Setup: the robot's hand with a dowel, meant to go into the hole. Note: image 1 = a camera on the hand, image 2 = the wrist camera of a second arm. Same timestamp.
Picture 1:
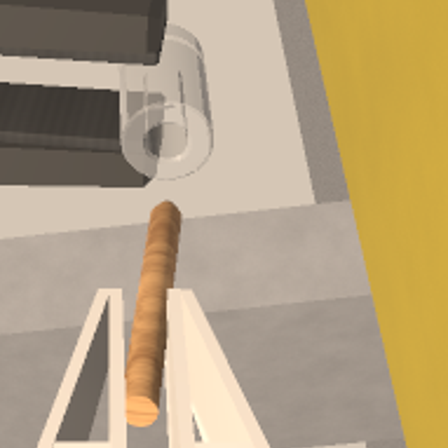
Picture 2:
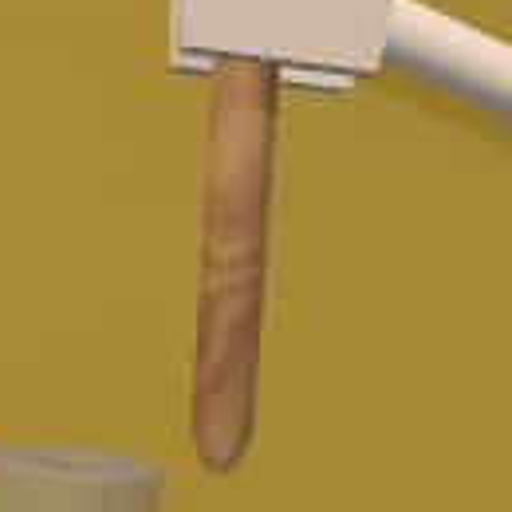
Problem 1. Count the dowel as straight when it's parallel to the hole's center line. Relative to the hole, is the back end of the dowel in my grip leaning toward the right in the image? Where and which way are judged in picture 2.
No

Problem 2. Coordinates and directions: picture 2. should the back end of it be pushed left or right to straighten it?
right

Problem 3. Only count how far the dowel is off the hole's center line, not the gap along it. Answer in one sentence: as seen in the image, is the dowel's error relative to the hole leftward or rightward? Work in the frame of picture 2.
Its error is rightward.

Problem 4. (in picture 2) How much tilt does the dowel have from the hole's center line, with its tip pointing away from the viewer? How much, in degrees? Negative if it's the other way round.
+7

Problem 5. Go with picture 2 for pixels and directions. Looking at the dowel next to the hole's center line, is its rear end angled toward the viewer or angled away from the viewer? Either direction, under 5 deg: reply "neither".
Toward

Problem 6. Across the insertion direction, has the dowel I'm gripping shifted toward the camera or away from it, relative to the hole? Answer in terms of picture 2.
It has shifted away from the camera.

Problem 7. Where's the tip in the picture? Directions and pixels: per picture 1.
(167, 207)

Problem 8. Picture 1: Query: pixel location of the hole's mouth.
(167, 142)

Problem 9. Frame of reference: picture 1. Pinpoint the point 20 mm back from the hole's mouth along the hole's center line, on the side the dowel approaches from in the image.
(174, 230)

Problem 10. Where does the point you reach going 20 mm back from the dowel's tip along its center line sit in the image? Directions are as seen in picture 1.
(155, 288)

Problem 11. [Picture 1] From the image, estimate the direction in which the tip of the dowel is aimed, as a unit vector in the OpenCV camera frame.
[0.13, -0.49, 0.86]

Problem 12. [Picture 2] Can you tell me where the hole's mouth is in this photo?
(72, 459)

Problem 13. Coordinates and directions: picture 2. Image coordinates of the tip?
(219, 470)

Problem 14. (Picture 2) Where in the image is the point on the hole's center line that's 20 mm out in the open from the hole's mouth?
(100, 164)

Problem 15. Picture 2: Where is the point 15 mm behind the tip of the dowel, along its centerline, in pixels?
(233, 255)

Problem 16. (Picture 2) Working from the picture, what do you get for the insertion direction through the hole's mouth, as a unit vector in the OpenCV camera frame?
[-0.11, 0.97, 0.21]

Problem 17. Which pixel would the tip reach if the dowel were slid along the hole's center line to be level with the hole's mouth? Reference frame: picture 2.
(219, 474)

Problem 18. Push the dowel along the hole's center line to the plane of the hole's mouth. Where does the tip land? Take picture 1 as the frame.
(167, 205)

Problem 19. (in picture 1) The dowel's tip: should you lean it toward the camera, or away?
toward

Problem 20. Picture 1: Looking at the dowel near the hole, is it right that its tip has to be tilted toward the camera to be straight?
Yes
